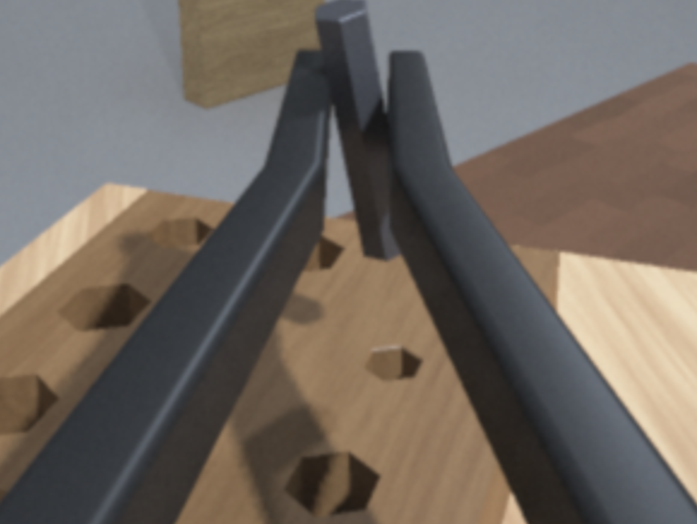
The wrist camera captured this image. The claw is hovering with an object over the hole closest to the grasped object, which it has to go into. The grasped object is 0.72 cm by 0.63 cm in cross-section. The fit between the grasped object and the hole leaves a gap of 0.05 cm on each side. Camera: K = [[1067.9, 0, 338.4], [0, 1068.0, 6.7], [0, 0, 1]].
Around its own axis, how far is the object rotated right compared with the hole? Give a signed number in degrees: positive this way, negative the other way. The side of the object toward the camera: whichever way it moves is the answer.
17.6

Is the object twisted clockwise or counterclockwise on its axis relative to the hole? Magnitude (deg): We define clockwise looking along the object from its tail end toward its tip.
counterclockwise, 17.6°

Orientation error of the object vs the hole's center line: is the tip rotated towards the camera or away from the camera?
away

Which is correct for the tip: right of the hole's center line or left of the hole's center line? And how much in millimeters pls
left, 0.9 mm

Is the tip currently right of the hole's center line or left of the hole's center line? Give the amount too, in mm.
left, 0.9 mm

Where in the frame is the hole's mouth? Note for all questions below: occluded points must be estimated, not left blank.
(392, 362)

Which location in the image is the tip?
(386, 246)

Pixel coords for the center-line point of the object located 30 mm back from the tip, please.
(347, 47)

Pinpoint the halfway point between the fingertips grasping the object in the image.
(359, 83)

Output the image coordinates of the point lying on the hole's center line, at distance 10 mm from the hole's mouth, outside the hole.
(392, 299)

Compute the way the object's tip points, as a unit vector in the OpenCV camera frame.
[0.18, 0.91, 0.39]

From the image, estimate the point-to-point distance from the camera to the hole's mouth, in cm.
15.7 cm

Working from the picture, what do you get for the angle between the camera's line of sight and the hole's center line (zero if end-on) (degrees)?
55.4°

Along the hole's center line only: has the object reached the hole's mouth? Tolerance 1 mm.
no

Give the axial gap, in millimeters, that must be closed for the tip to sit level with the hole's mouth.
18.1 mm

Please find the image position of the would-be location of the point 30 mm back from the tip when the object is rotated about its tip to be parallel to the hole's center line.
(386, 33)

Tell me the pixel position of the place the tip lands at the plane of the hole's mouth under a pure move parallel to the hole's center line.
(386, 363)
